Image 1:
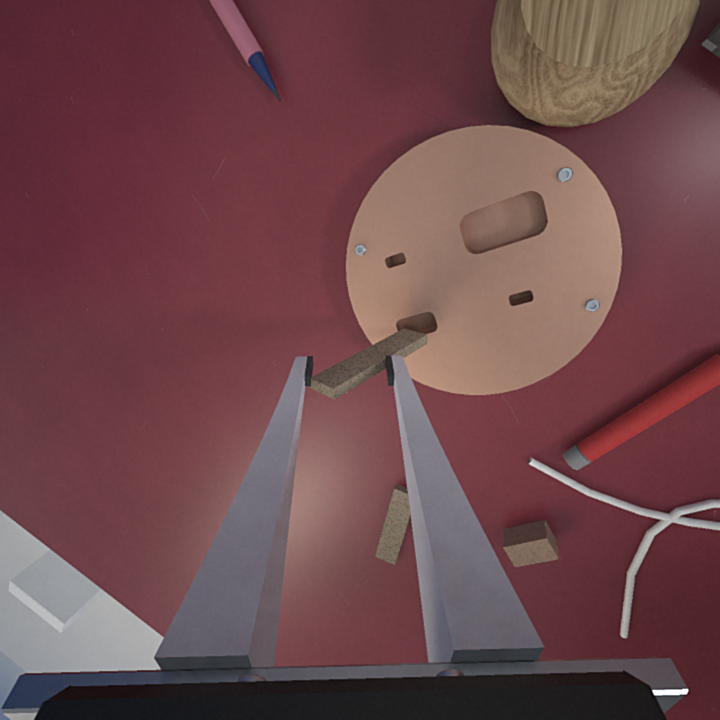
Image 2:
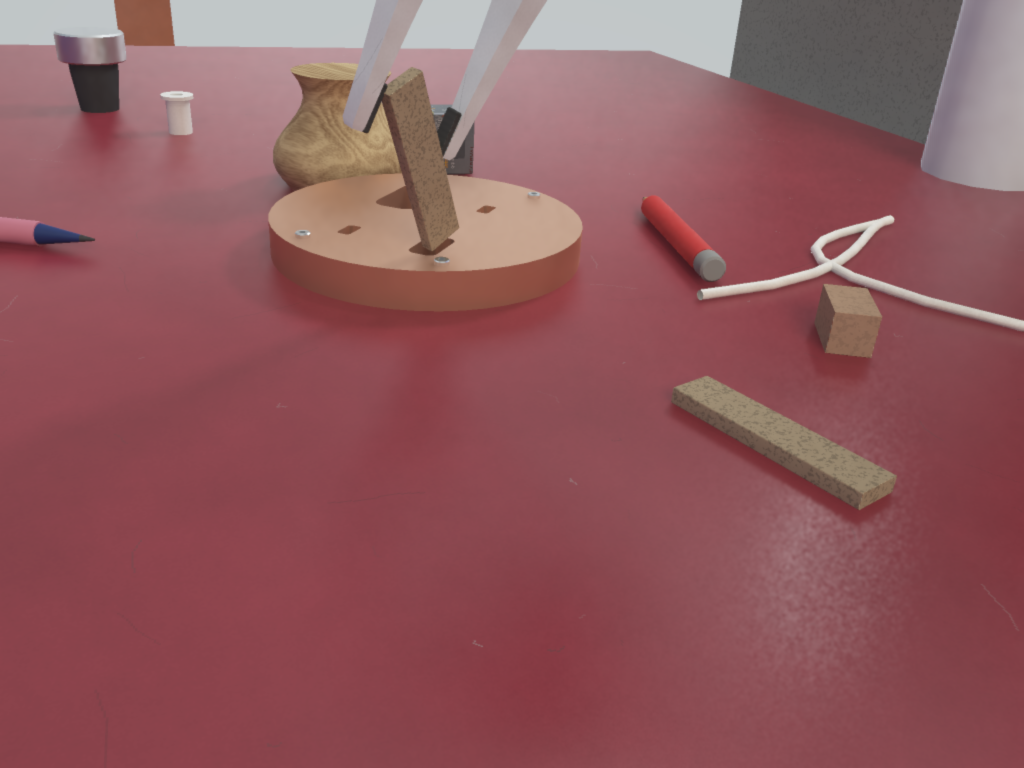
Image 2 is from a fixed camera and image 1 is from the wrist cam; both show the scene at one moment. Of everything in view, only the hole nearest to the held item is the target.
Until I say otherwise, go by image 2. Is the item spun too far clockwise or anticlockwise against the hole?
clockwise
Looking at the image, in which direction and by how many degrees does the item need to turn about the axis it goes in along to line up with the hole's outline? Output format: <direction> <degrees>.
counterclockwise 20
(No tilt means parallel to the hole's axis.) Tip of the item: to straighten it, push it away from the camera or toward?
Toward
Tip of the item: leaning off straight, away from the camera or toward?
Away
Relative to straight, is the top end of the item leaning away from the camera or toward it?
It leans 22 degrees toward the camera.
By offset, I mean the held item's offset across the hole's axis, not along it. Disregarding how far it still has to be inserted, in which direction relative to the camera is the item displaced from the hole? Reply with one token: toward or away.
toward
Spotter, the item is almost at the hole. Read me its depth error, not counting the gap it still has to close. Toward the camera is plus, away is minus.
+3 mm
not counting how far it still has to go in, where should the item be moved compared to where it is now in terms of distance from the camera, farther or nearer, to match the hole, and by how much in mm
farther, 3 mm
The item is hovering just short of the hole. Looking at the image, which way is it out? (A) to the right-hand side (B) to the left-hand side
A
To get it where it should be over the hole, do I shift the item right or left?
left
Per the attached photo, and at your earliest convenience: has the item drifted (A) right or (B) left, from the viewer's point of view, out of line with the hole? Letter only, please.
A
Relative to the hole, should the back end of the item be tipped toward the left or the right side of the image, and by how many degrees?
Toward the right side, 12 degrees
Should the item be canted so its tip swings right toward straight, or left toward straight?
Left
